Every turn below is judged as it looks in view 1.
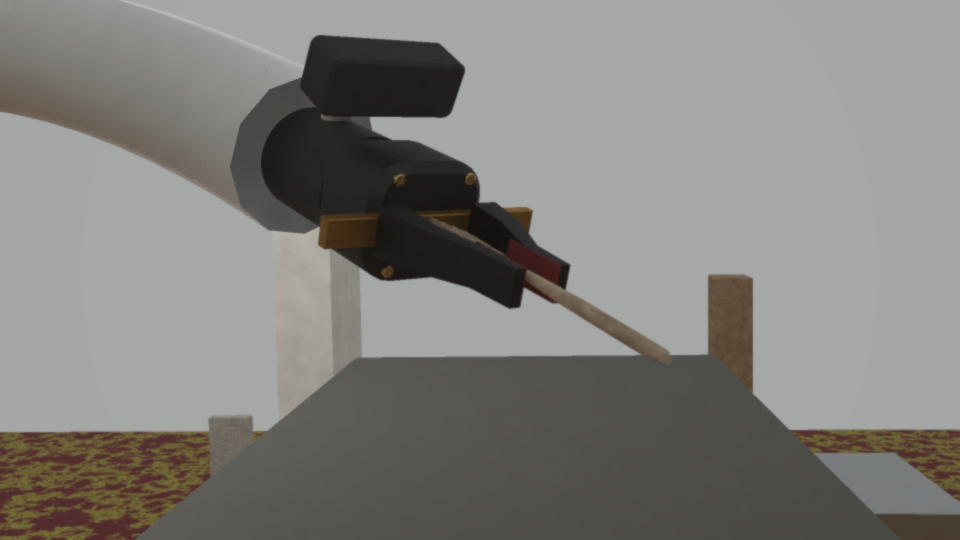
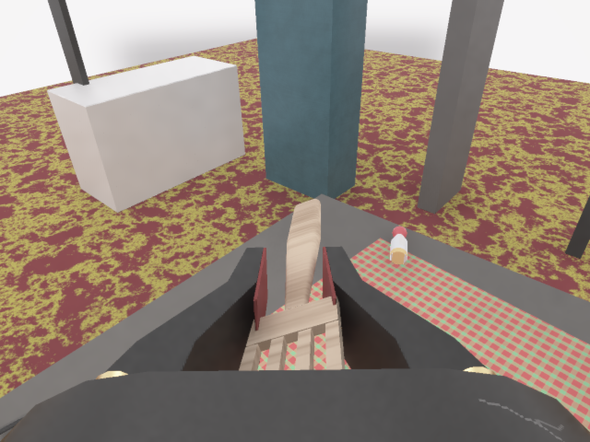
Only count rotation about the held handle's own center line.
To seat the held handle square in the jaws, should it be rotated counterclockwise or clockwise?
counterclockwise
